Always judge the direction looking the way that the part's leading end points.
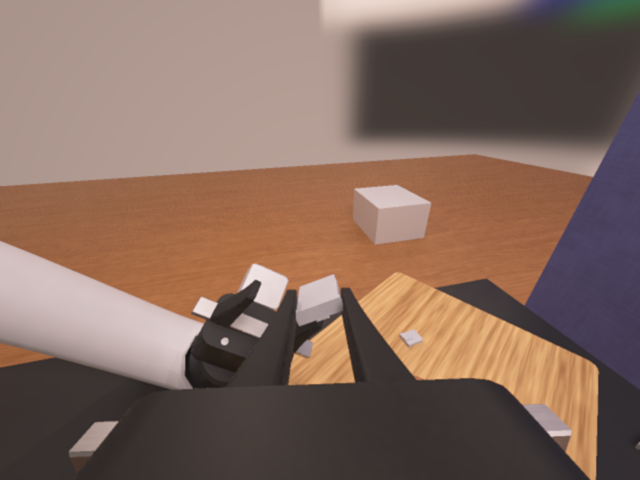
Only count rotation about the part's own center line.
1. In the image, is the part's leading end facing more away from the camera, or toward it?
Away
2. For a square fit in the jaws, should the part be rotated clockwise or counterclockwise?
Clockwise
